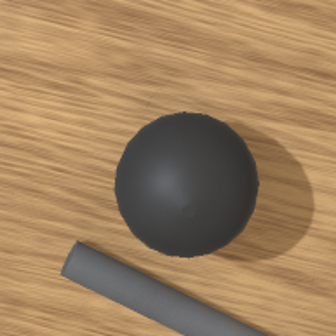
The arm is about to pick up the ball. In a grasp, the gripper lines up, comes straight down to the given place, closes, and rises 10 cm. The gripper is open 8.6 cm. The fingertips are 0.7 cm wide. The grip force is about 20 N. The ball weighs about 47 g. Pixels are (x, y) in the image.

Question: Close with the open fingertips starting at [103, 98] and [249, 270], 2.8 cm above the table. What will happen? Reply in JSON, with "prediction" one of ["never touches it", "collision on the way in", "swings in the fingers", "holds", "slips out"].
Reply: {"prediction": "holds"}
